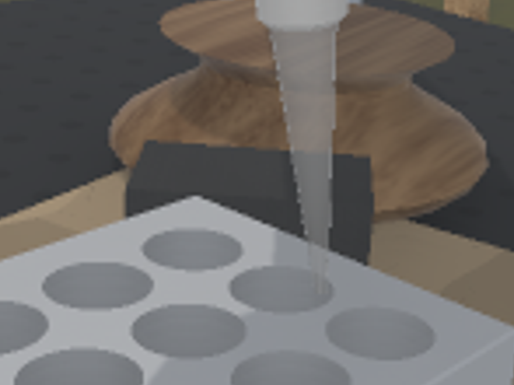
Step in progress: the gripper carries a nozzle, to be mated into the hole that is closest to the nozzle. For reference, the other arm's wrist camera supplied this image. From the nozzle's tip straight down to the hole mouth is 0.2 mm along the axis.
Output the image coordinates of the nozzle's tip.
(321,290)

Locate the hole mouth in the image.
(281,288)

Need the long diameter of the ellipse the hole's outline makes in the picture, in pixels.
105 px

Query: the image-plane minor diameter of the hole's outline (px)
47 px

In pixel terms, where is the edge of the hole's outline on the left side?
(228,285)

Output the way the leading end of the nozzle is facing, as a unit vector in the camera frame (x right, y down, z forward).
[0.02, 0.91, 0.41]

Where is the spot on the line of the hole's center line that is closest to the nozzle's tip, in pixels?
(281,287)

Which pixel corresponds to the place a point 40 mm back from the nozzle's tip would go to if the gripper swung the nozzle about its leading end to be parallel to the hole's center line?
(339,53)

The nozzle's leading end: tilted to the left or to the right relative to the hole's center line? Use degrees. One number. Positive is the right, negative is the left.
7.3

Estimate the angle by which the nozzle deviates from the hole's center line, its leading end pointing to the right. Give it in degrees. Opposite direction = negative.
7.3

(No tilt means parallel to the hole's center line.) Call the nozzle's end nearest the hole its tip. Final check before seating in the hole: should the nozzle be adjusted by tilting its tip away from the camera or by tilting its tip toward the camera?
It should be adjusted by tilting its tip 2.5° toward the camera.

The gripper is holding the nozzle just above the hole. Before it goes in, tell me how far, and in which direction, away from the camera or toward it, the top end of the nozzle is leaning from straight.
2.5 degrees, toward the camera
